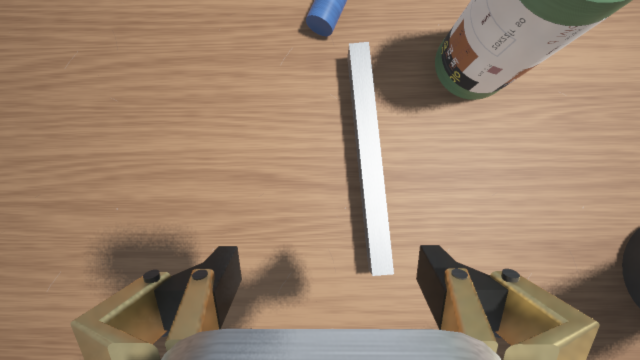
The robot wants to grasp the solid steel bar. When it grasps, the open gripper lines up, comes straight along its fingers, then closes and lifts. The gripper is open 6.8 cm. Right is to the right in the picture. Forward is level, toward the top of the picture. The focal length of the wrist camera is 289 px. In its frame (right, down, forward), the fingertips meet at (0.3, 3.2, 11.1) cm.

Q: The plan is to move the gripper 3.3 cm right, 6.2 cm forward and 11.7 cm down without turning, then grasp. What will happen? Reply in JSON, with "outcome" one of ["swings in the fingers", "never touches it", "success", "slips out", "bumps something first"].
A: {"outcome": "success"}

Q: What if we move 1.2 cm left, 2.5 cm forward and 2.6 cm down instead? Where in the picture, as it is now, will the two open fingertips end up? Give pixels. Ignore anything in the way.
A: (233, 200) and (374, 199)
